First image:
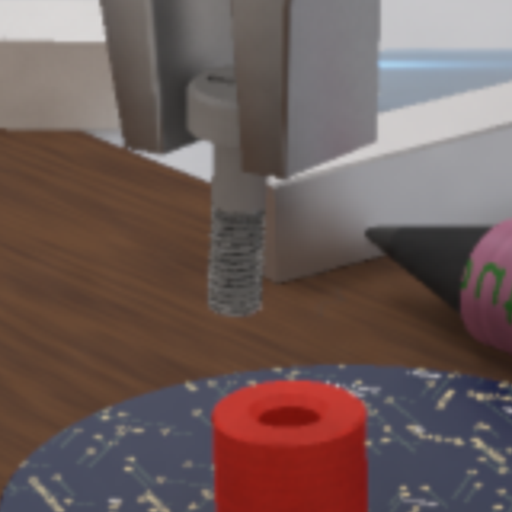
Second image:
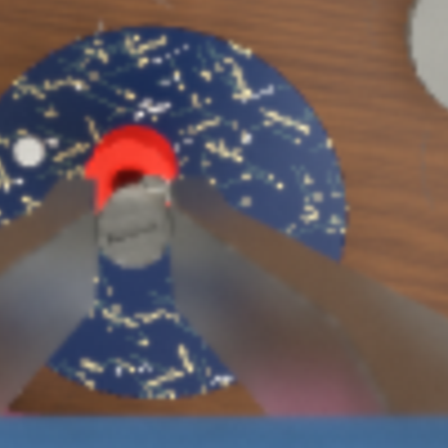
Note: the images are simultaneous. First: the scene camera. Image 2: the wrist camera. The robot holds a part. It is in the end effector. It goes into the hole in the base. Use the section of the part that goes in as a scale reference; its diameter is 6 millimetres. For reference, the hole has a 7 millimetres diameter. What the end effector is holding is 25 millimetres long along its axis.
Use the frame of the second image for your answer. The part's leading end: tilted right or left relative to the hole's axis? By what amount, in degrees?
Right, 6 deg

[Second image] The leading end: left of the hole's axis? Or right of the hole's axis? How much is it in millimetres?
Right, 5.2 mm

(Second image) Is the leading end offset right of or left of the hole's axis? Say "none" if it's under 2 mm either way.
Right

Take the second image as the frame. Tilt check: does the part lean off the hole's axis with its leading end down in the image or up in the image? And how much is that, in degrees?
0 deg

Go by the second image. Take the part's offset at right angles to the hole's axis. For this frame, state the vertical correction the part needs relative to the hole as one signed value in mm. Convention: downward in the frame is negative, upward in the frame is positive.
-2.5 mm

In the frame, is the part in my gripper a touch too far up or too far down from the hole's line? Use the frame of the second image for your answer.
up
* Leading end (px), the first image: (234, 305)
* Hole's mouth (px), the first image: (288, 410)
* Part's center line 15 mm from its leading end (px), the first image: (239, 177)
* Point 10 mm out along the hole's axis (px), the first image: (286, 325)
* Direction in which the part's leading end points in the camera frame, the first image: [-0.02, 0.84, 0.54]
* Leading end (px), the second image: (155, 190)
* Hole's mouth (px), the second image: (128, 187)
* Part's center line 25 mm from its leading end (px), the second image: (131, 230)
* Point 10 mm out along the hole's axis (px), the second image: (125, 201)
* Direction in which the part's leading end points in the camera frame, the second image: [0.16, -0.19, 0.97]
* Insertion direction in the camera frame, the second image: [0.06, -0.19, 0.98]
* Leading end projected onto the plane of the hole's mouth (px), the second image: (157, 174)
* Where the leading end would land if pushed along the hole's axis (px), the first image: (238, 405)

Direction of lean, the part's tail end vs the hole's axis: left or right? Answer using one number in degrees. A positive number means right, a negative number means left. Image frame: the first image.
+4

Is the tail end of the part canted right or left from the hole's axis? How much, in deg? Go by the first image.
Right, 4 deg
